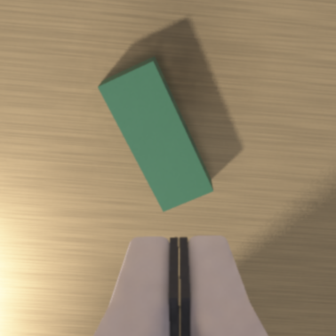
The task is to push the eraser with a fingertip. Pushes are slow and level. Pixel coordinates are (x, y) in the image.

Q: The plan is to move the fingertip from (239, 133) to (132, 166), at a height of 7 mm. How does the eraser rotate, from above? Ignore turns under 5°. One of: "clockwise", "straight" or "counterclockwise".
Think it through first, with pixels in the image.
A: In the image, it goes mostly left.
The center of mass is at (159, 137).
The push's line passes below the center of mass.
Pushing left, below the center of mass, turns it clockwise.
Answer: clockwise
